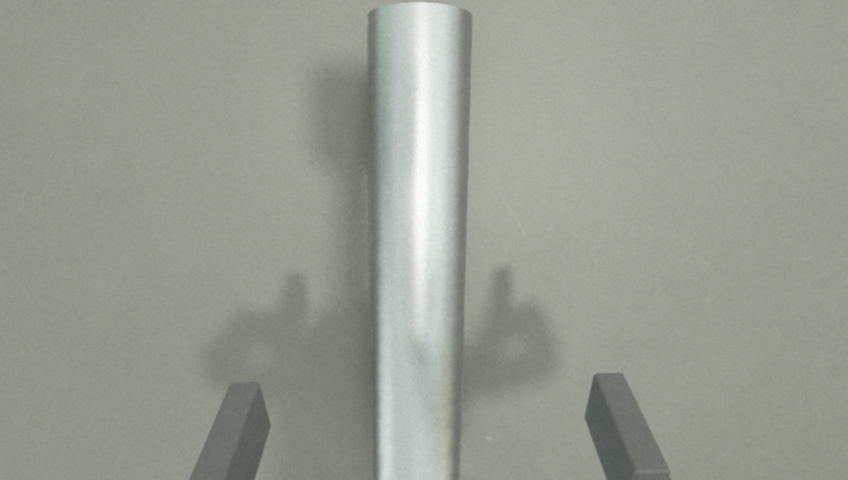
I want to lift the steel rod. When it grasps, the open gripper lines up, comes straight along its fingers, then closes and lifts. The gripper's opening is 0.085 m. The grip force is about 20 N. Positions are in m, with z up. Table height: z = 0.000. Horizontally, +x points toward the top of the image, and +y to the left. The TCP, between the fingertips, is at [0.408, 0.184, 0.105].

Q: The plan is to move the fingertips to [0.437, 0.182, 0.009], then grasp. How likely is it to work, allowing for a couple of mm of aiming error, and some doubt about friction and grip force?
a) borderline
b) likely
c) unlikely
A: a
